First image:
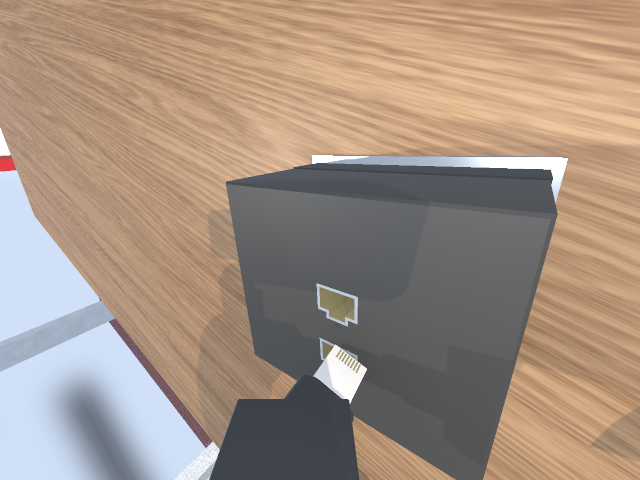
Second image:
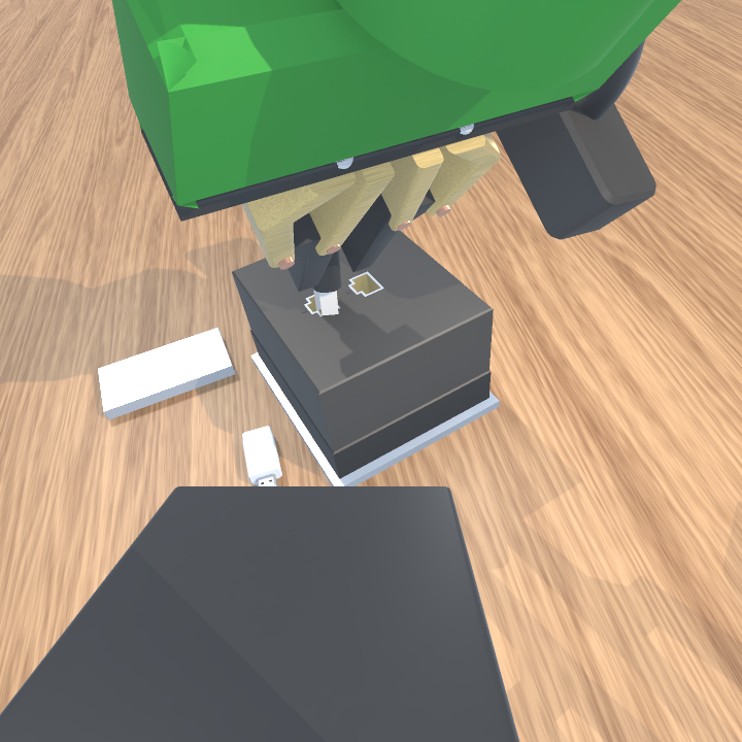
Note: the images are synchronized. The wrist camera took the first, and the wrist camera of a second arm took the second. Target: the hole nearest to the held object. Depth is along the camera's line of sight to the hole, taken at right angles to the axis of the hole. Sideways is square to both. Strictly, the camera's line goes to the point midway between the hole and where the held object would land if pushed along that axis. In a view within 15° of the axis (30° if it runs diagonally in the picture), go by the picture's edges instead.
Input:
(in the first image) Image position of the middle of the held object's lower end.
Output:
[347, 361]
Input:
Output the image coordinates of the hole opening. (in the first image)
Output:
[338, 357]
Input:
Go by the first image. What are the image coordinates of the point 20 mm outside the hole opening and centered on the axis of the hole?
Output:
[298, 404]
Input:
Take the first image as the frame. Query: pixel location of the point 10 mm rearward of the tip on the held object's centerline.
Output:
[332, 386]
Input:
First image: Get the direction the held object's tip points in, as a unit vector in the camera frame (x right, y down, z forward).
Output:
[0.49, -0.32, 0.81]
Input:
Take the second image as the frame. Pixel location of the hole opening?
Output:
[322, 303]
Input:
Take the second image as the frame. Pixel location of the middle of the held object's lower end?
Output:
[329, 305]
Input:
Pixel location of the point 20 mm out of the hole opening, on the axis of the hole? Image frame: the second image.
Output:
[314, 263]
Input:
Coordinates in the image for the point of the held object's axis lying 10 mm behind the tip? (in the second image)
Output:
[327, 287]
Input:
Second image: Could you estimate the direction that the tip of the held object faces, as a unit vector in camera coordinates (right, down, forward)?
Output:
[0.02, 0.61, 0.79]
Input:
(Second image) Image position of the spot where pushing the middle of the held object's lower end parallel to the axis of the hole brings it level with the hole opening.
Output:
[330, 307]
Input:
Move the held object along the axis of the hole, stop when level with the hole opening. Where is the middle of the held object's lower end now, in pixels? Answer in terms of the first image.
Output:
[349, 359]
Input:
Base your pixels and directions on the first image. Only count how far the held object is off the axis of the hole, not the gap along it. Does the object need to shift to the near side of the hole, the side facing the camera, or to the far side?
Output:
far
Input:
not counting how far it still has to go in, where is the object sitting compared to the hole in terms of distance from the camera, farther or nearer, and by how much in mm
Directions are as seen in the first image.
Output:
nearer, 3.2 mm
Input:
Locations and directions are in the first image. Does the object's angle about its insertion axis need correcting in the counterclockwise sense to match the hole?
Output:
Yes.
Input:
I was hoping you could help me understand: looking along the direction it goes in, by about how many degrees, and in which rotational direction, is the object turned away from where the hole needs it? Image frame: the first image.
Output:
25° clockwise
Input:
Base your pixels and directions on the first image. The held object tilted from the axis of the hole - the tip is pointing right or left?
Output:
Left
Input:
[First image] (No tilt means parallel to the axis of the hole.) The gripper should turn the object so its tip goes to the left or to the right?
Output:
So the tip goes to the right.
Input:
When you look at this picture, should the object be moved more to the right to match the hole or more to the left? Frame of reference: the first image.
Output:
left
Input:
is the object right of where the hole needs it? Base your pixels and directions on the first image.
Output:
yes
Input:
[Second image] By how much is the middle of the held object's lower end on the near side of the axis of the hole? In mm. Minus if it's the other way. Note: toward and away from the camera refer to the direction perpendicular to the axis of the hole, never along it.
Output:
+3.4
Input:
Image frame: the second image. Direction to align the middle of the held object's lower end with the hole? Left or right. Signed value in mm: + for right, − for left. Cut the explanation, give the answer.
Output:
-2.7
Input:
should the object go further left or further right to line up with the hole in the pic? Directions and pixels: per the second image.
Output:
further left
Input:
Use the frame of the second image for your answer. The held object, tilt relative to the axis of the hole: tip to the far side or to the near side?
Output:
Far side
